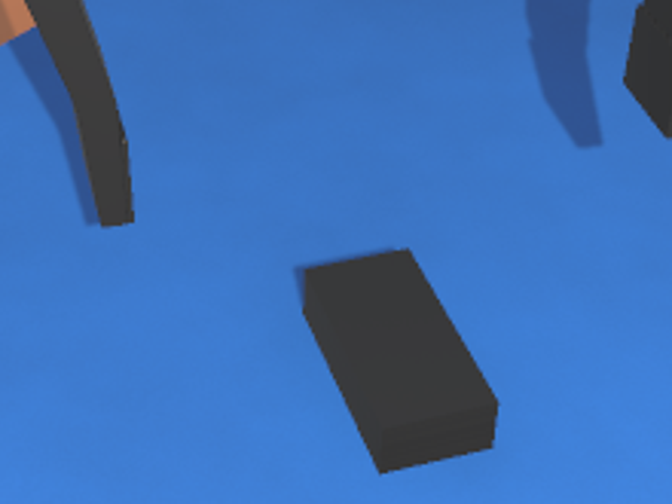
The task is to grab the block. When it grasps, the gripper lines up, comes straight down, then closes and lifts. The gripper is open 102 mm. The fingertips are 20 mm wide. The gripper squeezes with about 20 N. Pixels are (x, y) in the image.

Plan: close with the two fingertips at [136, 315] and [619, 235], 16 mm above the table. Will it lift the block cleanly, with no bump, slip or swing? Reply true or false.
false
